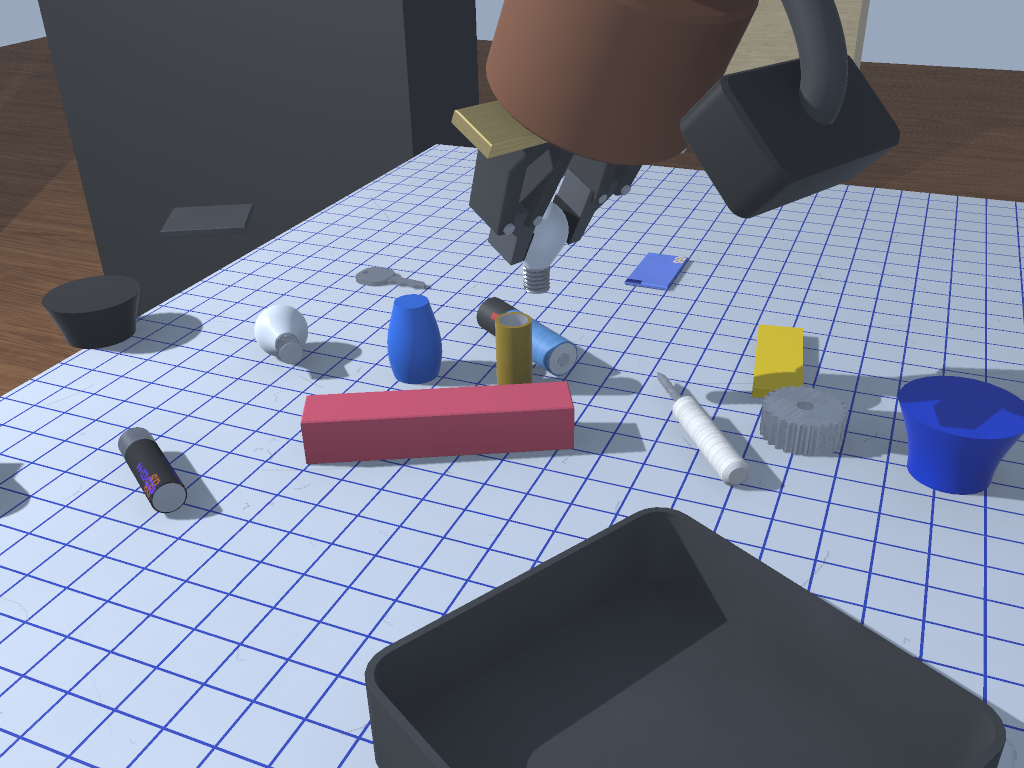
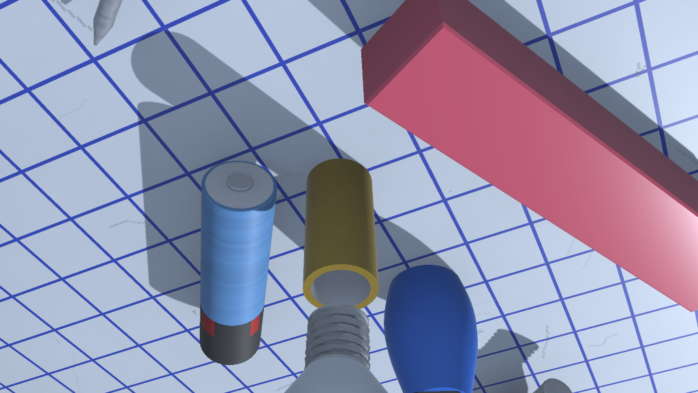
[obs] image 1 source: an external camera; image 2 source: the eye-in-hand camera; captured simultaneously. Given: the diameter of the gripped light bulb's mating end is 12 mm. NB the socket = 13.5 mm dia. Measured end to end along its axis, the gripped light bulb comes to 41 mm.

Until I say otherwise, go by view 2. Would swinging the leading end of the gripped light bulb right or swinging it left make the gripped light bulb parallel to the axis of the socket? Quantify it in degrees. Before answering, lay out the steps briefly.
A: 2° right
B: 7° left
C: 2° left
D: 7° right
Leading end at [338, 321]
10 mm back along its center line: [337, 366]
If it were straight, that would be at [338, 366]
The difference has a component of 1.5 px left
At about 5.56 px/mm, that's 1.5 / 5.56 = 0.3 mm
Its rear end leans asin(0.3 / 10) = 2° that way, so its leading end points right
Answer: C
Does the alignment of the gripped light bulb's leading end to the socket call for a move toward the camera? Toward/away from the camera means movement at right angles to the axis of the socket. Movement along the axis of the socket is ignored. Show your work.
View 2: leading end at [338, 321], socket at [340, 289]
View 1: leading end at [536, 289], socket at [513, 319]
Let g be the gap along the axis, d the offset away from view 2's camera, and s the offset to the right in view 2
s ≈ -0.6 mm
In view 2 it looks 6.0 mm out along the axis: 0.78 g + 0.63 d = 6.0
In view 1 it looks 10.5 mm across the axis (right is positive): -0.67 d - 0.74 s = 10.5
Solving: g = 19.8 mm, d = -15.0 mm
Answer: No
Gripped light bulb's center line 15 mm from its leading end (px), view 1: [537, 257]
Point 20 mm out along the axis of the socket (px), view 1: [512, 280]
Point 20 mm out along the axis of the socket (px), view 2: [342, 365]
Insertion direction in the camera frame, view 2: [-0.02, -0.69, 0.73]
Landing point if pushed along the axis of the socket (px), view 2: [337, 243]
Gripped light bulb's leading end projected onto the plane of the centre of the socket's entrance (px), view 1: [536, 329]
